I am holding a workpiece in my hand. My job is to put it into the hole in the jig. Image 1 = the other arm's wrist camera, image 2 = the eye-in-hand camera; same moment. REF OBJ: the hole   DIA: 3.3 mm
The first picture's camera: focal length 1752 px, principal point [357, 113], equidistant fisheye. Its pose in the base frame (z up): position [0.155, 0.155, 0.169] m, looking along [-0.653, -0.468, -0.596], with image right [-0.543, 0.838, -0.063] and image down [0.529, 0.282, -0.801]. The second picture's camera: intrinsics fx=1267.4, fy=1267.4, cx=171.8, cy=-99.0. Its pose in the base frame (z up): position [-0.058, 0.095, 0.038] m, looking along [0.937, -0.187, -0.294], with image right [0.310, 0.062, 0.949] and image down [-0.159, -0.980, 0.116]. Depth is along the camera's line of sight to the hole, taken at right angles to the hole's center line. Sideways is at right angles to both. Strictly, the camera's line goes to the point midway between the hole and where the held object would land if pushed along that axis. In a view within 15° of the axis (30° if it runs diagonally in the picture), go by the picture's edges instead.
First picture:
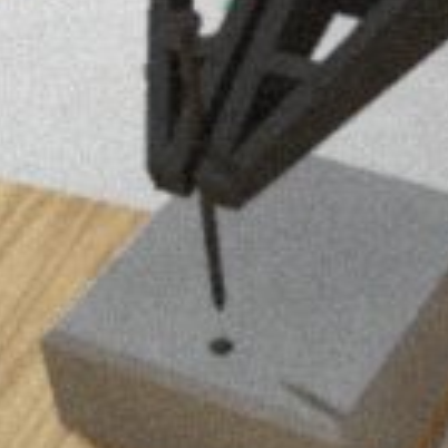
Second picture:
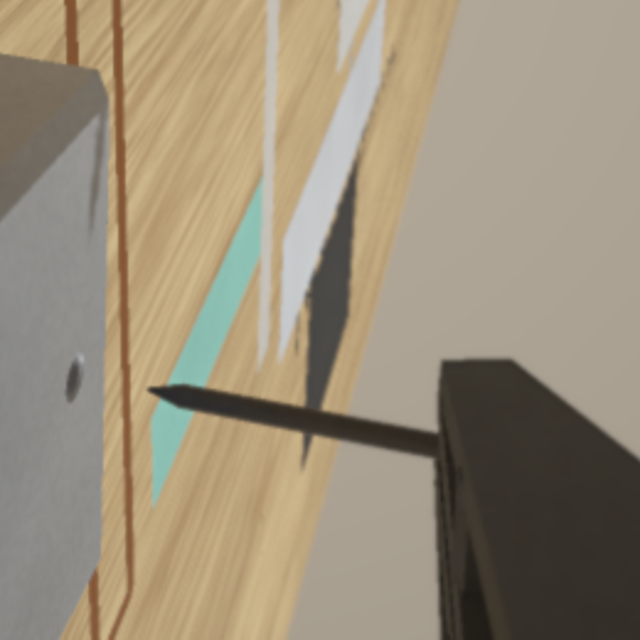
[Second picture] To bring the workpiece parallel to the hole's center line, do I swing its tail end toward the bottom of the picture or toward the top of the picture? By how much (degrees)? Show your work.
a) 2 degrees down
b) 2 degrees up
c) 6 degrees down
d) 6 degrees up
Tip at [146, 389]
20 mm back along its center line: [404, 439]
If it were straight, that would be at [403, 451]
The difference has a component of 11.9 px toward the top of the picture
At about 14.57 px/mm, that's 11.9 / 14.57 = 0.8 mm
Its tail end leans asin(0.8 / 20) = 2° that way, so its tip points toward the bottom of the picture
So: a
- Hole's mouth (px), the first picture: [222, 345]
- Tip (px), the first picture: [220, 314]
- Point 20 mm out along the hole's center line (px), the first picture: [204, 233]
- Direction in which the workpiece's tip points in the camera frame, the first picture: [0.04, 0.78, 0.62]
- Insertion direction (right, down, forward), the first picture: [0.06, 0.80, 0.60]
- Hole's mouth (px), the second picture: [75, 377]
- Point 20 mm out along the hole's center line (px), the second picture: [321, 438]
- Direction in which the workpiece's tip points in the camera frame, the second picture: [-0.95, -0.08, 0.29]
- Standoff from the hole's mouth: 6.1 mm
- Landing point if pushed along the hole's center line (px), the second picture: [75, 371]
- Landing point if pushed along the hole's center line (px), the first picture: [226, 346]
